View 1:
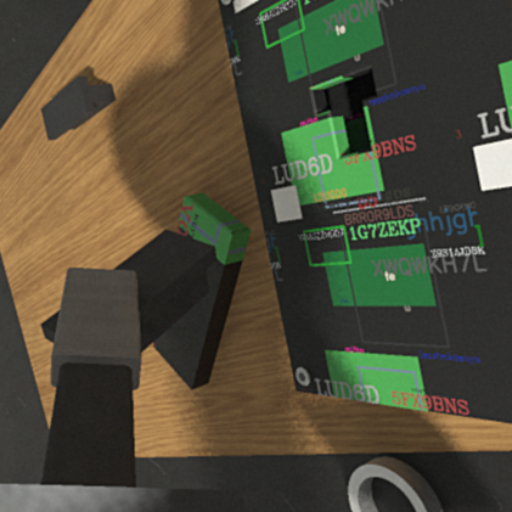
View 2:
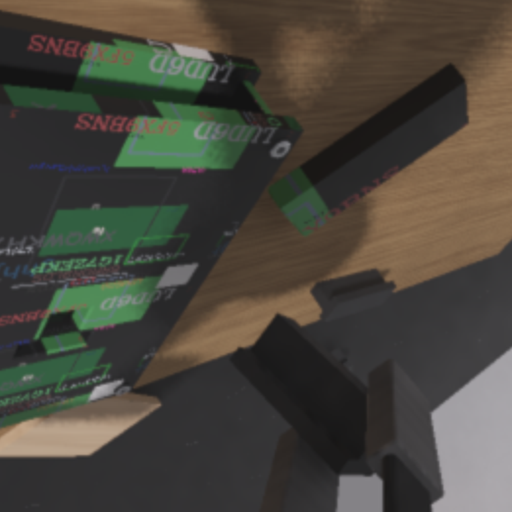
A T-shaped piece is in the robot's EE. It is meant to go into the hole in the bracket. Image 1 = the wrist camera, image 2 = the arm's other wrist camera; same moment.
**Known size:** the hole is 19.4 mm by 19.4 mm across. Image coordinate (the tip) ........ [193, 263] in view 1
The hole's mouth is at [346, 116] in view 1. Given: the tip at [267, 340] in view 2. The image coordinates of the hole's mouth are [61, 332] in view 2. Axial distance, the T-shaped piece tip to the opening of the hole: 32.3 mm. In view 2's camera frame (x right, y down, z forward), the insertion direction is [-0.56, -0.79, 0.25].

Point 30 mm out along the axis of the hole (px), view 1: [261, 125]
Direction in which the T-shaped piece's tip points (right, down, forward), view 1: [0.66, -0.48, 0.58]
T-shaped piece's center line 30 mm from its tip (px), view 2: [336, 409]
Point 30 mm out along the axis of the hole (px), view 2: [110, 425]
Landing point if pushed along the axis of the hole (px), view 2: [210, 250]
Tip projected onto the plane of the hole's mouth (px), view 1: [278, 241]
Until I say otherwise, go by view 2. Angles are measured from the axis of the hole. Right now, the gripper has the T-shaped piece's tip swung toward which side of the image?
Left
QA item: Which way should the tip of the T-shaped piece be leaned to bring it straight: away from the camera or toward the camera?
The tip should be leaned 19° toward the camera.
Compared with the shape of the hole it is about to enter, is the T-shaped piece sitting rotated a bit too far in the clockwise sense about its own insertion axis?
Yes
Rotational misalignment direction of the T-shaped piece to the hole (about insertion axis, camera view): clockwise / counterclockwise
clockwise
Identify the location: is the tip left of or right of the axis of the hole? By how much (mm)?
Right, 44 mm
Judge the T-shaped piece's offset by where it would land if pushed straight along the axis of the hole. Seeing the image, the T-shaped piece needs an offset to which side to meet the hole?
The left
